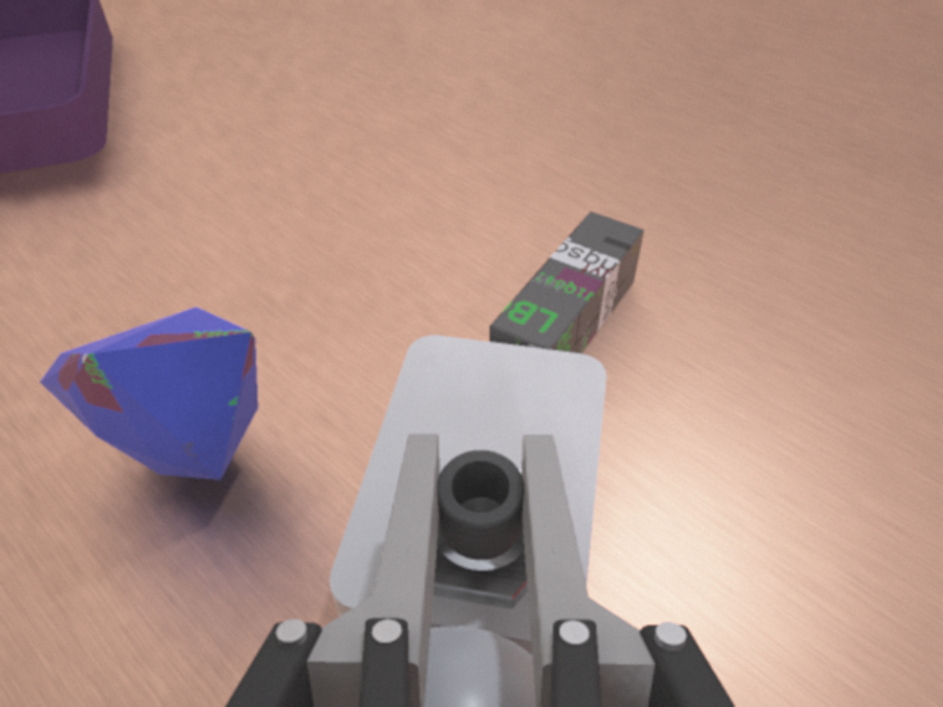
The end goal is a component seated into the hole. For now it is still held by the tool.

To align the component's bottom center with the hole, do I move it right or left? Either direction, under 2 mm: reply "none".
none

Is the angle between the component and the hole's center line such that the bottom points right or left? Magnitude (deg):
0 degrees

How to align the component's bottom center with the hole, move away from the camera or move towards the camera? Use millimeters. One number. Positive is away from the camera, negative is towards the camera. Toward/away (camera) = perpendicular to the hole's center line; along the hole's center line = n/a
+1.1

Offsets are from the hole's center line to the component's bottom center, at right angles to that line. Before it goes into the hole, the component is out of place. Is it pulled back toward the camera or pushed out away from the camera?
Pulled back

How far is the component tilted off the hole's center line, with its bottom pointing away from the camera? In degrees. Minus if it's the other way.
+5

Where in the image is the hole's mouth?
(482,523)

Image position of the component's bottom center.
(480,521)

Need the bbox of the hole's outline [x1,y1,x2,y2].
[431, 480, 533, 569]

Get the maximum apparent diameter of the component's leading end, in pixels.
81 px

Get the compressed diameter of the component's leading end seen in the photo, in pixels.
74 px

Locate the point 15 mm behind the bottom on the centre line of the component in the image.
(480,491)

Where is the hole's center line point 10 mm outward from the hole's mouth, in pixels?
(482,500)

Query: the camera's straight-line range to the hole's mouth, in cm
18.5 cm

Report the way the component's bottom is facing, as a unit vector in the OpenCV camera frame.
[0.01, 0.62, 0.78]

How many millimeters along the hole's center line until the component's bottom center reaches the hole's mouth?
2.5 mm

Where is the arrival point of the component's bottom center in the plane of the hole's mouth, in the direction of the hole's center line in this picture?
(480,527)

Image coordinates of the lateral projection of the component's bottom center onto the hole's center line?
(482,517)

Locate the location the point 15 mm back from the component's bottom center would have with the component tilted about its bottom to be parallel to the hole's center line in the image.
(480,486)
